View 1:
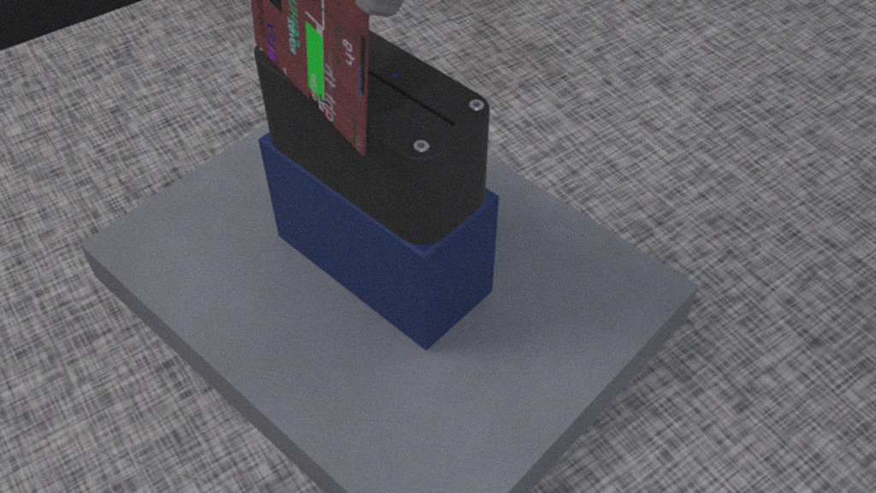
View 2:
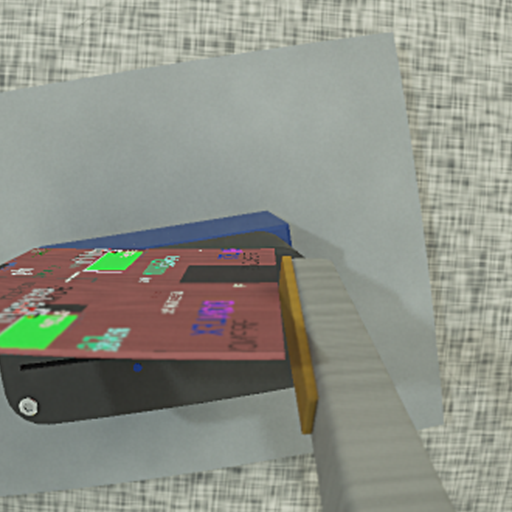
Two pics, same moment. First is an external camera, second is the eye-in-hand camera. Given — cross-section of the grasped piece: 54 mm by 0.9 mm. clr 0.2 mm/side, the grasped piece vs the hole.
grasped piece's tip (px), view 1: (308, 96)
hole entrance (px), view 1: (386, 82)
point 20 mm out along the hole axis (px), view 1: (383, 26)
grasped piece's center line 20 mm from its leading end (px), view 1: (305, 42)
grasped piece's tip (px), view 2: (152, 250)
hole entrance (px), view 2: (134, 352)
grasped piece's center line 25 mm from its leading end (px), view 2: (134, 269)
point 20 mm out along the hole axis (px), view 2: (130, 375)
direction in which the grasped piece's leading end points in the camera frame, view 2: [0.09, -0.04, 0.99]
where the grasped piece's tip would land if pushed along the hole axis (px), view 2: (152, 248)
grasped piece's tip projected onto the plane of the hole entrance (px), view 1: (309, 108)

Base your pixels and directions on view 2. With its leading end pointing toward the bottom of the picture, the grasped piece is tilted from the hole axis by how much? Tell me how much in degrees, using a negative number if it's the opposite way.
-1.2

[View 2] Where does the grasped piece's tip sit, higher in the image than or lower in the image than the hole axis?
higher

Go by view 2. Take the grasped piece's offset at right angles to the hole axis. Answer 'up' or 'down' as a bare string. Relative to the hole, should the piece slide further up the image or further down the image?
down

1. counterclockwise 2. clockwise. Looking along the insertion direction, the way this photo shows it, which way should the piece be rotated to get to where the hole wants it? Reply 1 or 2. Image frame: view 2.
1

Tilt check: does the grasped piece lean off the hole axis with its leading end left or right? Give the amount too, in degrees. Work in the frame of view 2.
6.6° right

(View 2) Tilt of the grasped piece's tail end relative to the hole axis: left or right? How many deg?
6.6° left

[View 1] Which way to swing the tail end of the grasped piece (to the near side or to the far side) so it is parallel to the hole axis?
far side

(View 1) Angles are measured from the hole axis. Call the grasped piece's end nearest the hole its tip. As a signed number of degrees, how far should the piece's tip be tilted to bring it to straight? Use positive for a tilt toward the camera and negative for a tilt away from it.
+5.0°
